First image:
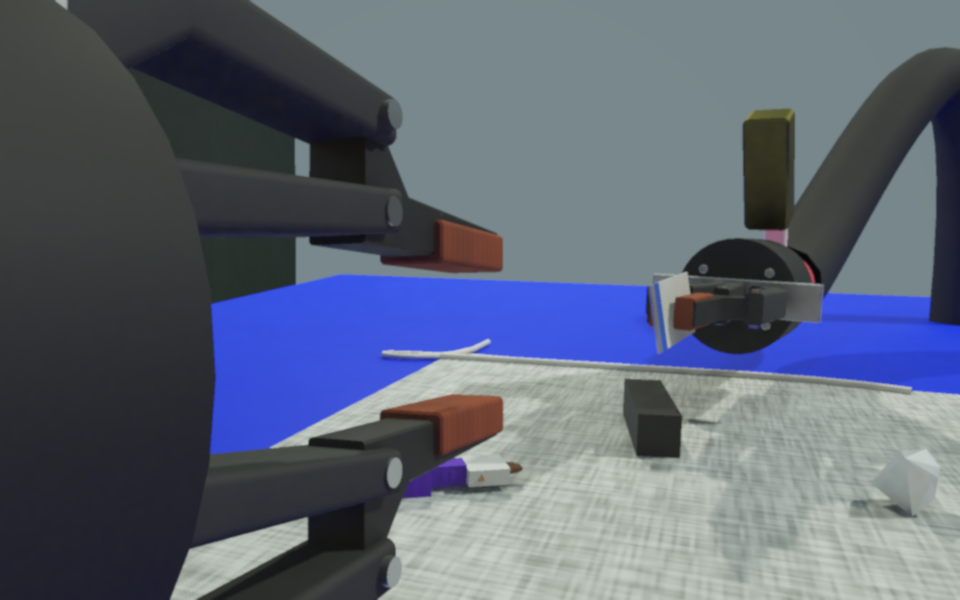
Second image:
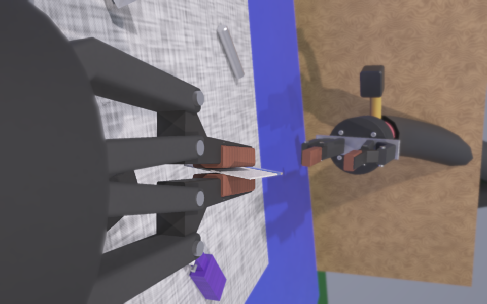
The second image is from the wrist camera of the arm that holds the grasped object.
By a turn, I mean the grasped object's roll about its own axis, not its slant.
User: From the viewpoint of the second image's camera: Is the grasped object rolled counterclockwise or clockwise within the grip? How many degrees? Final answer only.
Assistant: 10.2° clockwise

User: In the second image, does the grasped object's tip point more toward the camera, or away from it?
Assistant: Away

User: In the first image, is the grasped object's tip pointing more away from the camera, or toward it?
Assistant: Toward
